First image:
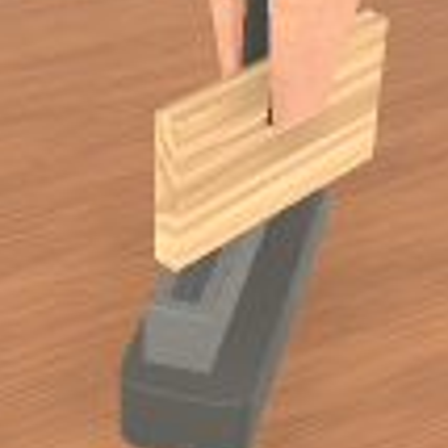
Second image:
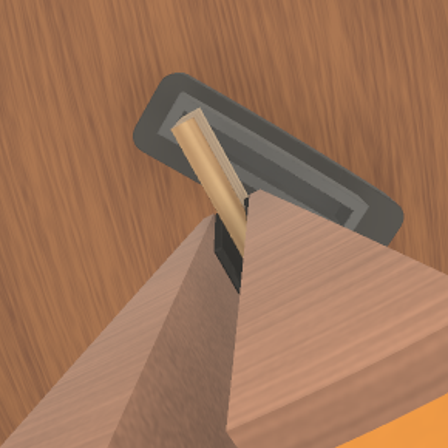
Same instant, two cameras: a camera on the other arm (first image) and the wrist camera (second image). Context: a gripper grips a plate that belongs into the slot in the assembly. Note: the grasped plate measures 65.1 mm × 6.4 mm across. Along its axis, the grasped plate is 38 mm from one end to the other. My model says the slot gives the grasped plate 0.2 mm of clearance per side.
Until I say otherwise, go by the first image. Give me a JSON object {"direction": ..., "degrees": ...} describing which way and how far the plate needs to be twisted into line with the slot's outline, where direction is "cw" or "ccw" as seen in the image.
{"direction": "ccw", "degrees": 31}
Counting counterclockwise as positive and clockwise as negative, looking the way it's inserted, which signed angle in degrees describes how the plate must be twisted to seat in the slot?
31°
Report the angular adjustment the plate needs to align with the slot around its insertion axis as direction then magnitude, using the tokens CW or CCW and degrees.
CCW 31
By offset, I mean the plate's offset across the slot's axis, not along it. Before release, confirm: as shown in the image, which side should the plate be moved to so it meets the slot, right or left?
Left
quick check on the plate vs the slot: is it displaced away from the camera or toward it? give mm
toward the camera, 5.2 mm
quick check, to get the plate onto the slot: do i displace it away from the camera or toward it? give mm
away from the camera, 5.2 mm
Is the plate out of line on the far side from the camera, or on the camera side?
On the camera side, 5.2 mm.
